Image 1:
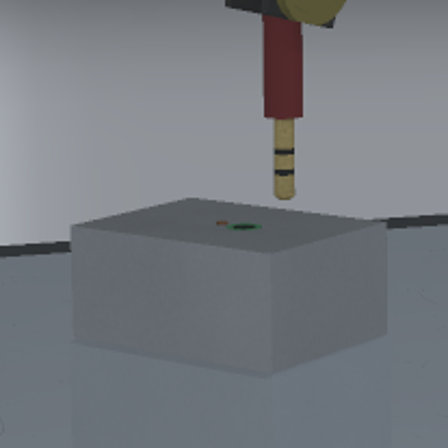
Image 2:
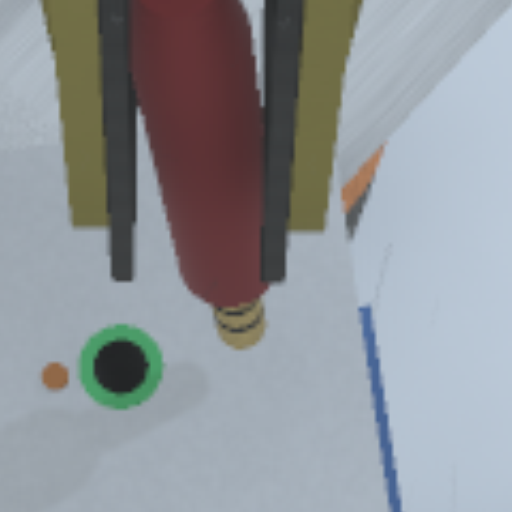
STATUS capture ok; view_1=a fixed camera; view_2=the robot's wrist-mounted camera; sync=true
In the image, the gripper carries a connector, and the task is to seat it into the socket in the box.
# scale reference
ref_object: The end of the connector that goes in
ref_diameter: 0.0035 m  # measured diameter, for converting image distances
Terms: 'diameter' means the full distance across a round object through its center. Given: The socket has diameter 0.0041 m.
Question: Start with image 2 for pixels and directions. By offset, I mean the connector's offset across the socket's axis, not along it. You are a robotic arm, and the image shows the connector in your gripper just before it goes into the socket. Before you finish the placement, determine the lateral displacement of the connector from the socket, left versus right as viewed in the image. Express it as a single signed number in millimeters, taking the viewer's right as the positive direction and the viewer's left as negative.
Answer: +9.1 mm

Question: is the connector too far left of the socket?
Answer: no
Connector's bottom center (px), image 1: [284, 198]
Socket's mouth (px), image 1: [244, 226]
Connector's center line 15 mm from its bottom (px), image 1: [283, 110]
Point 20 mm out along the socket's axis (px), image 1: [242, 111]
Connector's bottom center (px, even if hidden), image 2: [241, 327]
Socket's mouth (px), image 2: [120, 367]
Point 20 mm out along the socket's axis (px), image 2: [88, 272]
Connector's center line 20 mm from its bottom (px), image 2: [222, 223]
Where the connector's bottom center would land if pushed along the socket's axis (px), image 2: [246, 353]
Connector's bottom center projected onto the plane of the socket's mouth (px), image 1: [285, 233]

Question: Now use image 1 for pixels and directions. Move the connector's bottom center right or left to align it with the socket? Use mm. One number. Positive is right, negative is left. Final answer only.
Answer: -7.0
